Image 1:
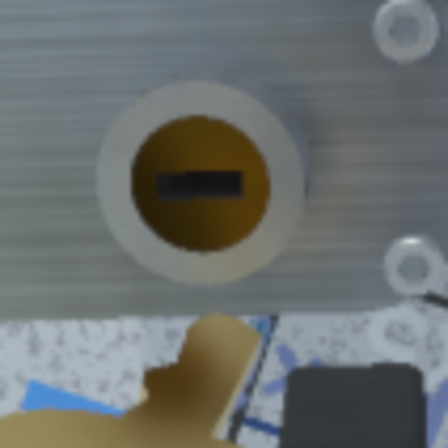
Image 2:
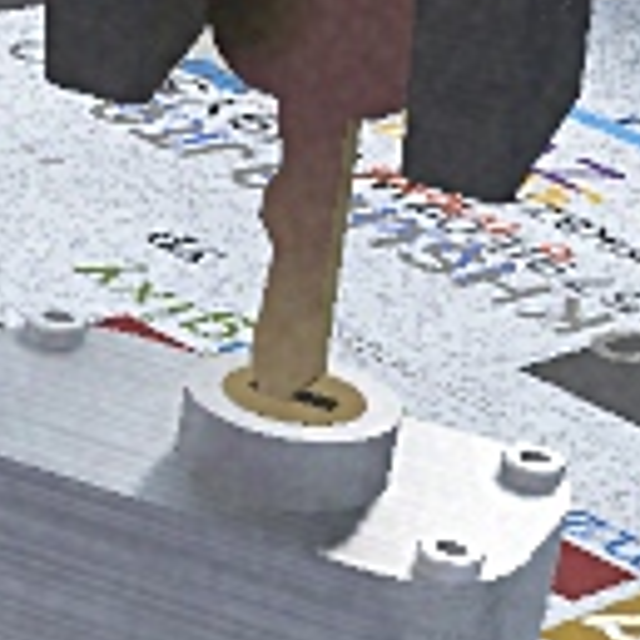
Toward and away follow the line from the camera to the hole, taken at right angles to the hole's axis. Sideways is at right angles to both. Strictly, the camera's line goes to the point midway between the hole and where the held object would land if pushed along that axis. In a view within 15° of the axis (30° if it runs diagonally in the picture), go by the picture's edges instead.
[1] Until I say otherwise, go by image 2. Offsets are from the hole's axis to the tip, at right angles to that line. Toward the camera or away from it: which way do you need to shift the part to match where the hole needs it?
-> Away
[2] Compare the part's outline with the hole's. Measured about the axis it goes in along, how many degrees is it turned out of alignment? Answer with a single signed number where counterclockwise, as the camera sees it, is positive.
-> -13.1 degrees
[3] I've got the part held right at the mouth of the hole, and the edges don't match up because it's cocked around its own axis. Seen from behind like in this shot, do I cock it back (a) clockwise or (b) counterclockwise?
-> b
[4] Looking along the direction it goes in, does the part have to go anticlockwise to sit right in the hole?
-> Yes
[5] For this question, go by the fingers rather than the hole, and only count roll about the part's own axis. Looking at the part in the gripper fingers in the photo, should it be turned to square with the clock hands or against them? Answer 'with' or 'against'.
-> against
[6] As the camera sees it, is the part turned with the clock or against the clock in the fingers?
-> with
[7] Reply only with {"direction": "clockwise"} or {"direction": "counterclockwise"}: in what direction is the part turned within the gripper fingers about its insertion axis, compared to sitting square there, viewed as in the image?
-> {"direction": "clockwise"}
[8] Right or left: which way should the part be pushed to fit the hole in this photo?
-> It should be pushed to the right.
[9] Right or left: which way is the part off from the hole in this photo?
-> It's off to the left.
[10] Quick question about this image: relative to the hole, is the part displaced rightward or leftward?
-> It's displaced leftward.
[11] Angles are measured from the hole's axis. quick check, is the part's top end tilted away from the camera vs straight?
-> yes
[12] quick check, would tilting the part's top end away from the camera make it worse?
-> yes
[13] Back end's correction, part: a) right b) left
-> a
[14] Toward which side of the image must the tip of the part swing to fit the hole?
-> Left
